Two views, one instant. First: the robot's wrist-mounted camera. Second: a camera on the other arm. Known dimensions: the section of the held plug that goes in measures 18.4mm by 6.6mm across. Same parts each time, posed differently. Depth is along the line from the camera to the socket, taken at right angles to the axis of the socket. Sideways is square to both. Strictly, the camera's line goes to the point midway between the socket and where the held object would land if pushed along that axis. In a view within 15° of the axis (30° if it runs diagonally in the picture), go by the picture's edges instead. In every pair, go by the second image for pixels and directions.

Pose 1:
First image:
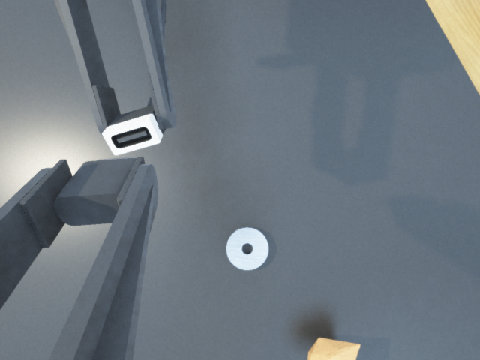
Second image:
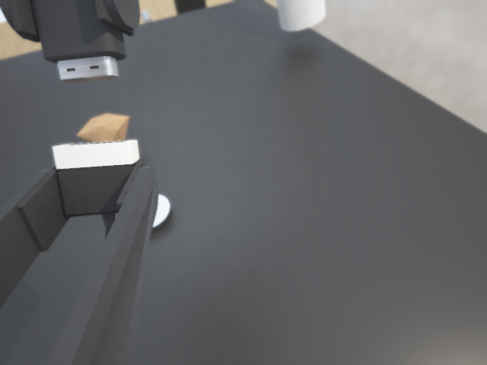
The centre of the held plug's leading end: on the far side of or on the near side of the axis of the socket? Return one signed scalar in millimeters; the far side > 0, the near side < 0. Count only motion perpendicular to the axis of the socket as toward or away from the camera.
2.4

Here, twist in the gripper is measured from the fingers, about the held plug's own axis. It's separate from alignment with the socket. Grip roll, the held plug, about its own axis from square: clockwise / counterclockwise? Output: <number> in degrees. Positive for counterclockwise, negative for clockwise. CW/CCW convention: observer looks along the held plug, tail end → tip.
2

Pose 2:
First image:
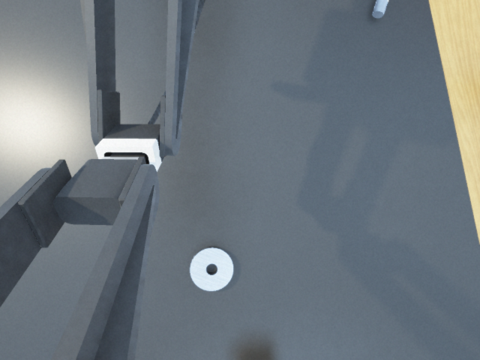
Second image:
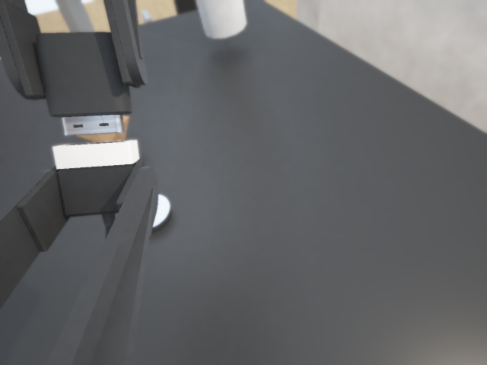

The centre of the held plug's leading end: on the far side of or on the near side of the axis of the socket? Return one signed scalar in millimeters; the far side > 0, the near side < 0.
0.1

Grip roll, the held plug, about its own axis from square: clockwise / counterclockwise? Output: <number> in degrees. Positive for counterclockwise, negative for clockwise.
0

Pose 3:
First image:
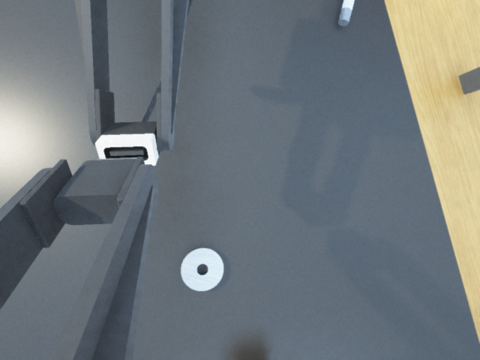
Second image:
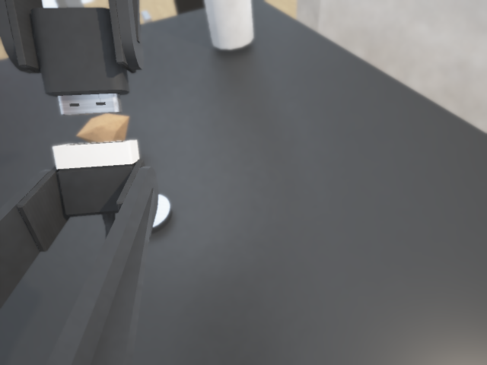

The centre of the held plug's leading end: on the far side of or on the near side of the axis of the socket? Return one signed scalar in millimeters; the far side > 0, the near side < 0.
0.0

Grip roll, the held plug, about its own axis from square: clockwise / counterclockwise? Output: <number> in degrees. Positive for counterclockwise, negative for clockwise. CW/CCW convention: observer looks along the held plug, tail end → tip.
0

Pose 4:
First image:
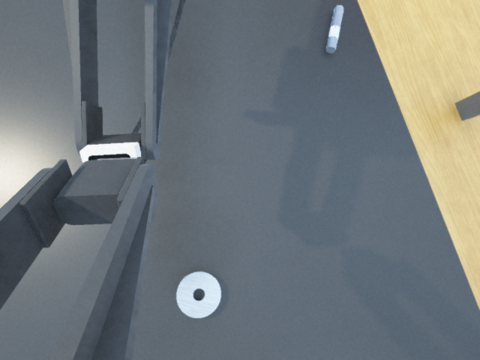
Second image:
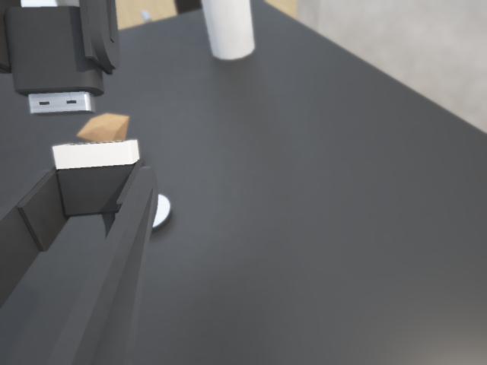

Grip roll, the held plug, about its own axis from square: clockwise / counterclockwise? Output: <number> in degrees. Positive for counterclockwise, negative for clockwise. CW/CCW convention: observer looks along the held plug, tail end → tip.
0

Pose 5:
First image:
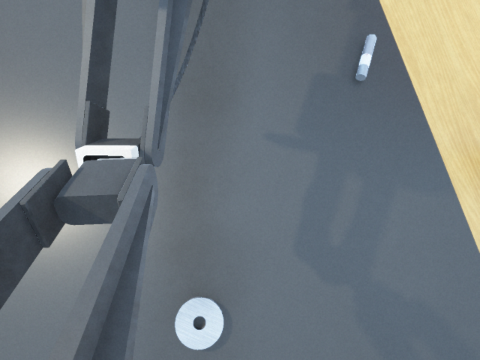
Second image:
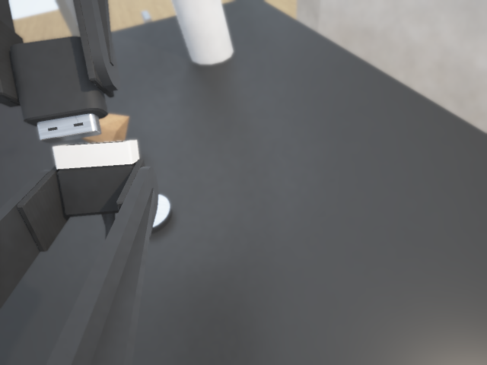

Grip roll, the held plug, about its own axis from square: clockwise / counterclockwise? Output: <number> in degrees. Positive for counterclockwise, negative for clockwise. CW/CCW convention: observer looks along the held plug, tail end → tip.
0
